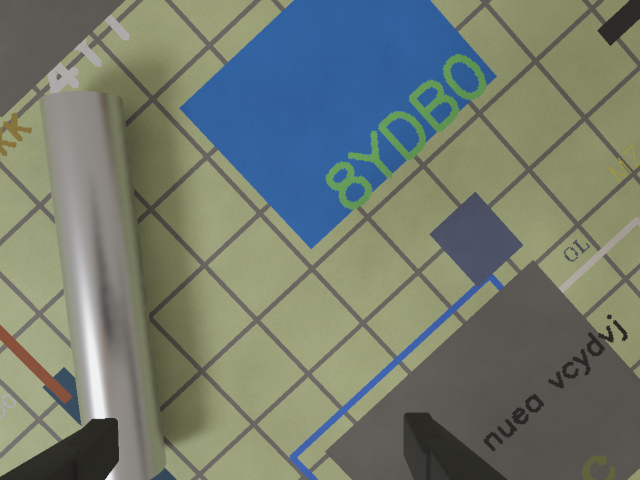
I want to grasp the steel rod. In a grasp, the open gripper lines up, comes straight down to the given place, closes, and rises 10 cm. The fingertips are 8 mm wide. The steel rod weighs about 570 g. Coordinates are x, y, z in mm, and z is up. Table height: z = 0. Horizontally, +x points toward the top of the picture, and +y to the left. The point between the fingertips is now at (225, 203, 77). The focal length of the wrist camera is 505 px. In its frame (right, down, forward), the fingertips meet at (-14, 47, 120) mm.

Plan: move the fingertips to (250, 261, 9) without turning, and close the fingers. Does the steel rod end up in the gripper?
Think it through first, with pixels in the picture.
Open fingertips: (23, 291) and (209, 289)
Their height above the table: 9 mm
Way in: clear.
The fingers overlap it by 18 mm from their tips.
Width at the pads: 27 mm
Once gripped, the pads press on it about 5° from head-on.
Weight: about 570 g
Center of mass: (106, 289), 1 mm horizontally from the middle of where it's gripped
The pads can hold that.
Answer: Yes.
